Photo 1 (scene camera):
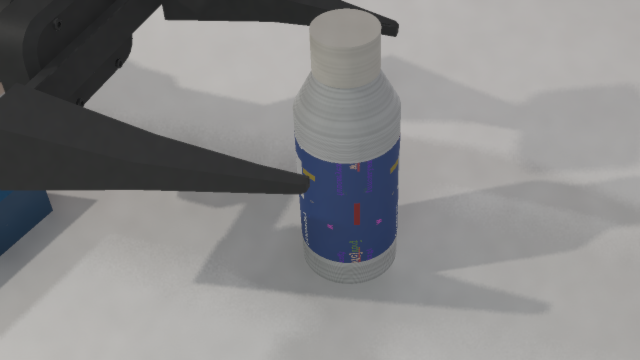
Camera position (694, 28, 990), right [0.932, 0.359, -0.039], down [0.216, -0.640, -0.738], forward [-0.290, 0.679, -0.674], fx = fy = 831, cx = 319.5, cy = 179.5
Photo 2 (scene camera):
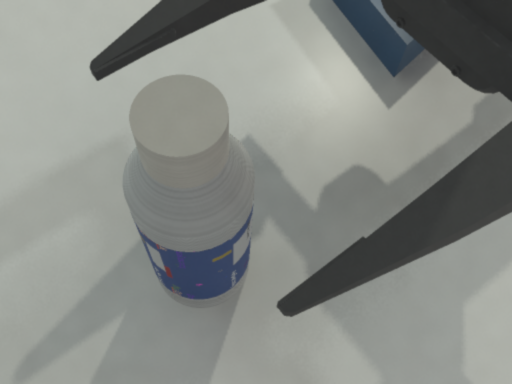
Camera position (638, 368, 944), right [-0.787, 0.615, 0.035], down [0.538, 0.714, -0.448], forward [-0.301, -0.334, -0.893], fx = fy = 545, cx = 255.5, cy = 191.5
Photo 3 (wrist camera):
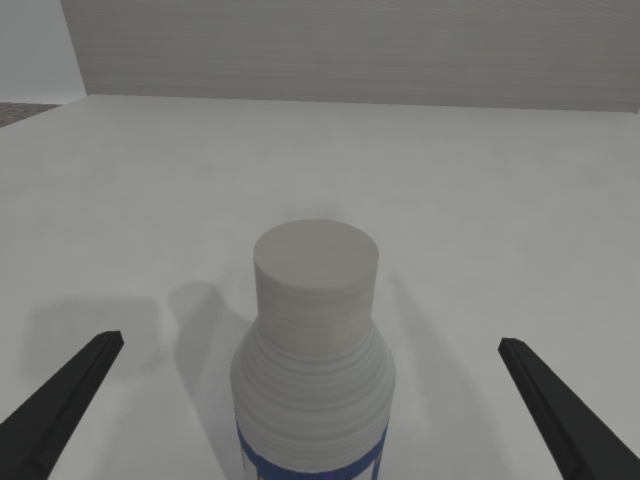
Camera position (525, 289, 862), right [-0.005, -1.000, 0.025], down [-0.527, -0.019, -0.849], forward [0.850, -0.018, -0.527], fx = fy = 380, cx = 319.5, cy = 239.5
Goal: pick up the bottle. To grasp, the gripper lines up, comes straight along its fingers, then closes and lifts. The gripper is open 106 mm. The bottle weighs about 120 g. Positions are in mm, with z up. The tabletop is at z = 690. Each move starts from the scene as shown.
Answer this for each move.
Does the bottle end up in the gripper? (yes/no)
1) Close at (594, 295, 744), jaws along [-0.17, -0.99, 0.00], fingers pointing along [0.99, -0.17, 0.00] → yes
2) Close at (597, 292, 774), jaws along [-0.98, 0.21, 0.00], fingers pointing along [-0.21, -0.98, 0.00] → yes
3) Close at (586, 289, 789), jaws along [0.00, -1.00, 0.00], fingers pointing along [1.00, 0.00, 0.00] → no
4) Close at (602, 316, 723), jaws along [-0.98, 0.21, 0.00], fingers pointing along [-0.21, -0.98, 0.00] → no
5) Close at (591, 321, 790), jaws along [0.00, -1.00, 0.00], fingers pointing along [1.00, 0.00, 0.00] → no
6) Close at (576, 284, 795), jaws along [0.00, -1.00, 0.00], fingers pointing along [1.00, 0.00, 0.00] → no
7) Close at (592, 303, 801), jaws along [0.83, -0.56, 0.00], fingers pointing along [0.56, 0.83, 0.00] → yes
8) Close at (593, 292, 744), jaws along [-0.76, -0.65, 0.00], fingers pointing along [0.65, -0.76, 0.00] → yes
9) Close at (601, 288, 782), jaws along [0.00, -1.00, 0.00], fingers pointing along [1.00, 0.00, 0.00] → yes
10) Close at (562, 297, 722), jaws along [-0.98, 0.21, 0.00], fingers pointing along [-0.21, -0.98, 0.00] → no
